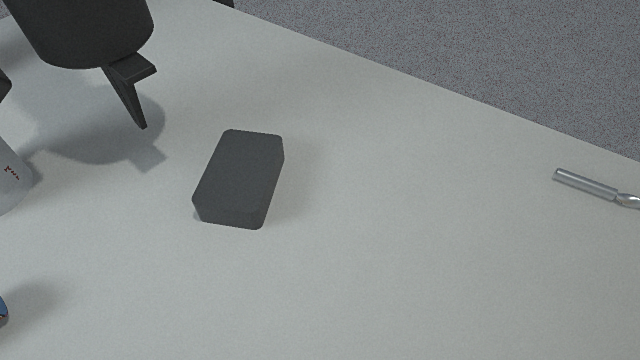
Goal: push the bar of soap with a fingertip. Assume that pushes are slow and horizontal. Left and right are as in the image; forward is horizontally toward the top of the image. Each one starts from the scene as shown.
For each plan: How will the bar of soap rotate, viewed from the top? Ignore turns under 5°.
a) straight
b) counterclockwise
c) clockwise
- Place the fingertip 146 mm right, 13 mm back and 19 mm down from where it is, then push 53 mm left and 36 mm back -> b
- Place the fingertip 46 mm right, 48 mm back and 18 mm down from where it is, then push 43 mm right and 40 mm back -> b
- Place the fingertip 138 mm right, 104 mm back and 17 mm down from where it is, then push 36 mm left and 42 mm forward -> c
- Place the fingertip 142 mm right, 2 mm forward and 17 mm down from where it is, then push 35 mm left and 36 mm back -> a
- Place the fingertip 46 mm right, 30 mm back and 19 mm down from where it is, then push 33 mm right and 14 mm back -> a
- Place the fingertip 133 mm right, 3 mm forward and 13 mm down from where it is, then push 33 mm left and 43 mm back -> a
